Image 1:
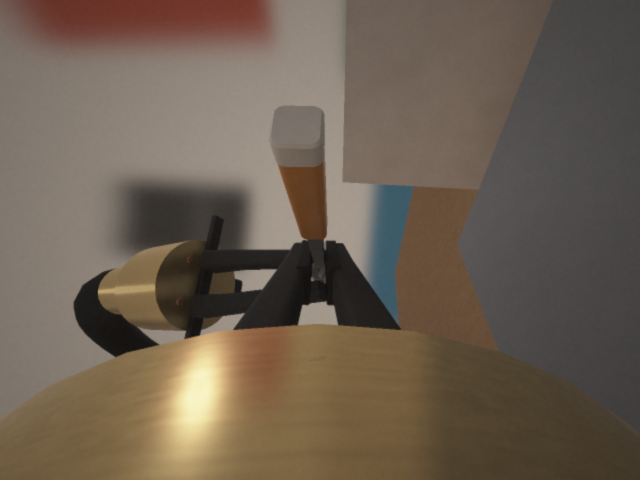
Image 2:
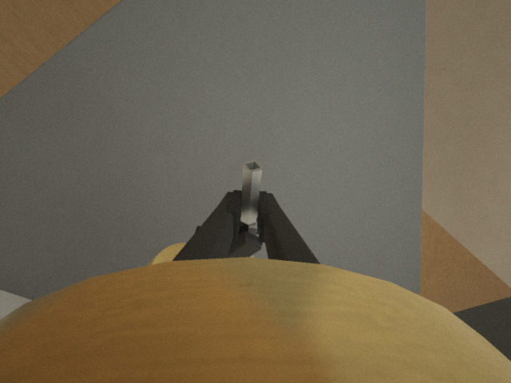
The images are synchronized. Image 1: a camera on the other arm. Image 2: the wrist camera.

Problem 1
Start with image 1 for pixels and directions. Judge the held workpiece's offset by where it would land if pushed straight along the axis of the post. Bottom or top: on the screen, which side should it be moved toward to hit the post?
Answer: top
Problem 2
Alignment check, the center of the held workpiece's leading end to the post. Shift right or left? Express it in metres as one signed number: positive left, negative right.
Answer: -0.0009
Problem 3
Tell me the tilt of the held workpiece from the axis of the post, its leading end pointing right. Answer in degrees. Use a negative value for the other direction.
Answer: 0.0
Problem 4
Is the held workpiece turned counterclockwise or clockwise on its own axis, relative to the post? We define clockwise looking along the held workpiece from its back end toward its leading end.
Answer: Counterclockwise
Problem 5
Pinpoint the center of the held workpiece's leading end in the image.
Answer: (318, 270)
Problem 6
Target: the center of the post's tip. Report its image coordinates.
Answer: (319, 261)
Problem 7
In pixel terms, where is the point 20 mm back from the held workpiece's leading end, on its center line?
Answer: (320, 276)
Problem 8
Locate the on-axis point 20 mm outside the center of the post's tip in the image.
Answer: (321, 269)
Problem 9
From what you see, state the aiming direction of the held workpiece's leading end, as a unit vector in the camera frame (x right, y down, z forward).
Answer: [-0.02, -0.34, -0.94]
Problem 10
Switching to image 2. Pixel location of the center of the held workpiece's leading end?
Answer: (248, 218)
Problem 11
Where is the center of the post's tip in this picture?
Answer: (253, 223)
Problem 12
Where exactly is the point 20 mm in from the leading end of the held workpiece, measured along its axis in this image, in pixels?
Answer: (250, 198)
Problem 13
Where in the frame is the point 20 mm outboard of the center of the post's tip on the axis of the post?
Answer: (254, 205)
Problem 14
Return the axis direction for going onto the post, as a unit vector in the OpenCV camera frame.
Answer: [-0.09, 0.75, 0.65]
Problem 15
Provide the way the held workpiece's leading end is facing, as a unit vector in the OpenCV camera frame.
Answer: [-0.09, 0.75, 0.65]
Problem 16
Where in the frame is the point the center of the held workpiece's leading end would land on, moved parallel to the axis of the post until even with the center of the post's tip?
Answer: (248, 224)
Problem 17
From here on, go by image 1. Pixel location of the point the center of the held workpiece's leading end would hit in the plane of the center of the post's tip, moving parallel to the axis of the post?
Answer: (318, 267)
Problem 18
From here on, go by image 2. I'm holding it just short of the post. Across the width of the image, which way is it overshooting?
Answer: To the left.
